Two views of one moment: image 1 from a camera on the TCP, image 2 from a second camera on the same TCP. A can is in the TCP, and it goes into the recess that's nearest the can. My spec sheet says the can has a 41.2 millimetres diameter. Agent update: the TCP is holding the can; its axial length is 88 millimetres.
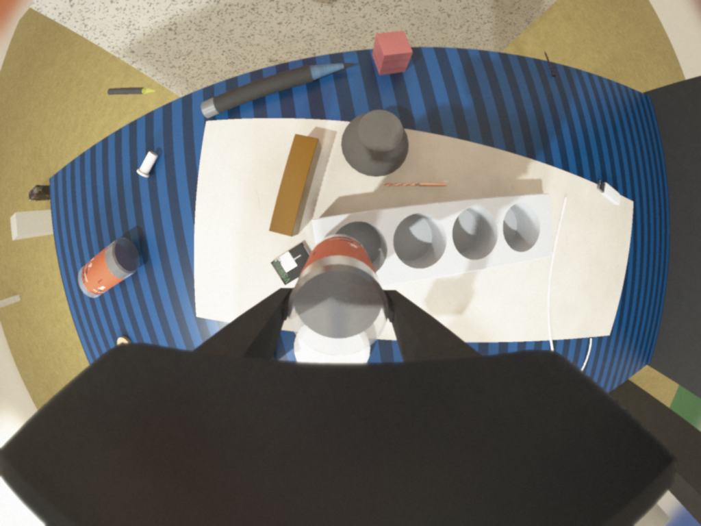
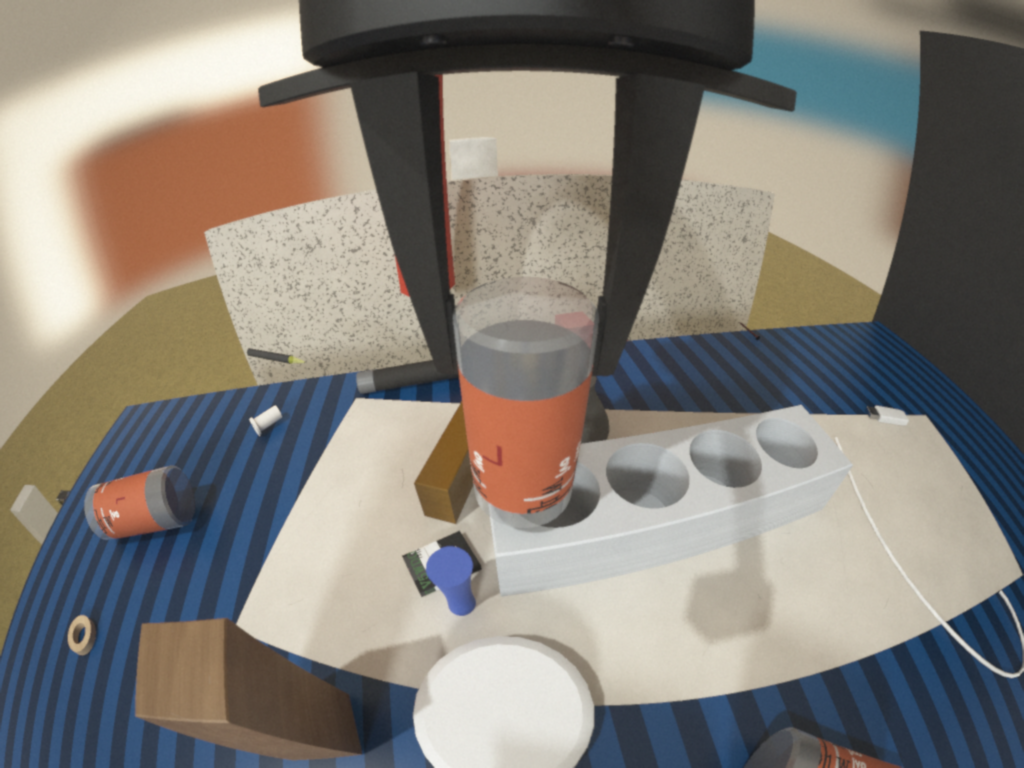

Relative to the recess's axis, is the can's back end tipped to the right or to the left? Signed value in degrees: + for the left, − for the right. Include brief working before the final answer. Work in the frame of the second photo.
Leading end at (523, 488)
50 mm back along its center line: (524, 403)
If it were straight, that would be at (521, 396)
The difference has a component of 4.0 px to the right
At about 2.94 px/mm, that's 4.0 / 2.94 = 1.4 mm
Its back end leans asin(1.4 / 50) = 2° that way, so its leading end points to the left
Final answer: -2
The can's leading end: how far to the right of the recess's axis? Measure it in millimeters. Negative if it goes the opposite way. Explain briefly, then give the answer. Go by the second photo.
Leading end at (523, 488), recess at (554, 489)
Gap along the axis ≈ 10.8 mm
Pushed straight in, it lands at (523, 503)
Its miss has a component of 30.8 px to the left
Scale that way ≈ 2.21 px/mm
Offset = 30.8 / 2.21 = 13.9 mm
Final answer: -13.9
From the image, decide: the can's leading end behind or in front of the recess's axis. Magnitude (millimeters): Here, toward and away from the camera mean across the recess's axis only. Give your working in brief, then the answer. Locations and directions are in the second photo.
Leading end at (523, 488), recess at (554, 489)
Gap along the axis ≈ 10.8 mm
Pushed straight in, it lands at (523, 503)
Its miss has a component of 14.6 px toward the viewer
Scale that way ≈ 1.73 px/mm
Offset = 14.6 / 1.73 = 8.4 mm
Final answer: in front, 8.4 mm
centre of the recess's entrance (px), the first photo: (358, 250)
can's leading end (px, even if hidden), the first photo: (339, 262)
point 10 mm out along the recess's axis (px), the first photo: (359, 251)
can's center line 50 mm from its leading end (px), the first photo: (338, 285)
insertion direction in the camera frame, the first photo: [-0.01, -0.17, 0.99]
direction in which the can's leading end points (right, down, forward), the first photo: [-0.04, -0.24, 0.97]
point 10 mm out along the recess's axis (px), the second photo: (555, 475)
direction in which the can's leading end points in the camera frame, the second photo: [0.01, 0.76, 0.65]
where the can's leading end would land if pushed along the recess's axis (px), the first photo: (339, 260)
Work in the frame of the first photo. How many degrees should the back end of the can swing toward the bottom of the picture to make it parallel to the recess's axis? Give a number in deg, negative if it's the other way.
-4
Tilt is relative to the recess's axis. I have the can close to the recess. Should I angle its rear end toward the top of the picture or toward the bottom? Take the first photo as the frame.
Top
